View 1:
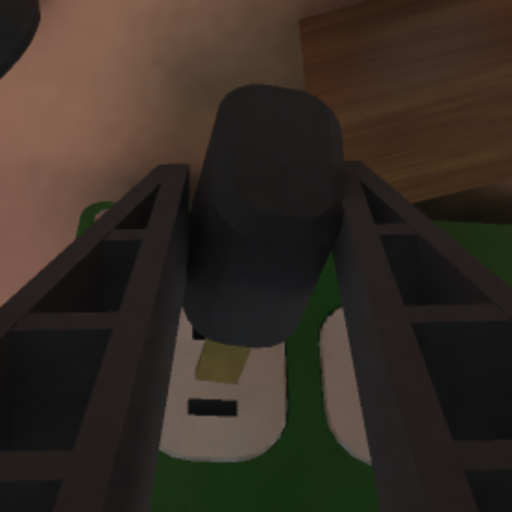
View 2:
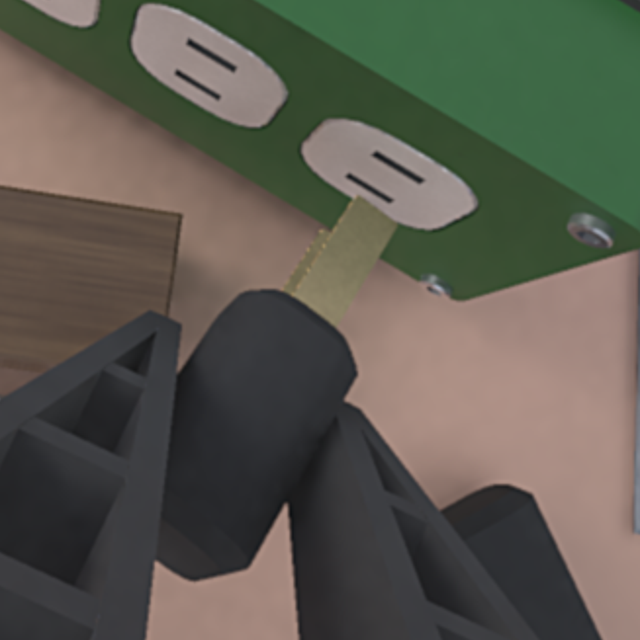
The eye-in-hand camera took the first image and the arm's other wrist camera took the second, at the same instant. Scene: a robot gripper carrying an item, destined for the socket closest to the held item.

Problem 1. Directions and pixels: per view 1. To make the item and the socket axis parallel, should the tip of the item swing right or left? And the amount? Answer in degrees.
7° right
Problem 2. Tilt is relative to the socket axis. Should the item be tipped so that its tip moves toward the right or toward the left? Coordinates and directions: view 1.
Its tip should move toward the right.
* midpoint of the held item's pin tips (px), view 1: (218, 334)
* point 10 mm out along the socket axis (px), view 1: (218, 323)
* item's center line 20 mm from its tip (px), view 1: (243, 262)
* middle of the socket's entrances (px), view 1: (213, 369)
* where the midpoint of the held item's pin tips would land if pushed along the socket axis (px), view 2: (382, 178)
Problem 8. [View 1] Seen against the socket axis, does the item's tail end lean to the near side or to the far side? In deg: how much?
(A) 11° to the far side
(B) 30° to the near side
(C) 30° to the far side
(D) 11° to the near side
D
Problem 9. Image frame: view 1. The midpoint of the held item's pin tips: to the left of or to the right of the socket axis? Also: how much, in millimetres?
0.1 mm right
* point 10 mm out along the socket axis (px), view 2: (350, 242)
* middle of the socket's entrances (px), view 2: (383, 178)
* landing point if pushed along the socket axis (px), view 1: (214, 369)
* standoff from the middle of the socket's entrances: 7.6 mm
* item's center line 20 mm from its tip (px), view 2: (281, 348)
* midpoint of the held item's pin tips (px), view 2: (358, 226)
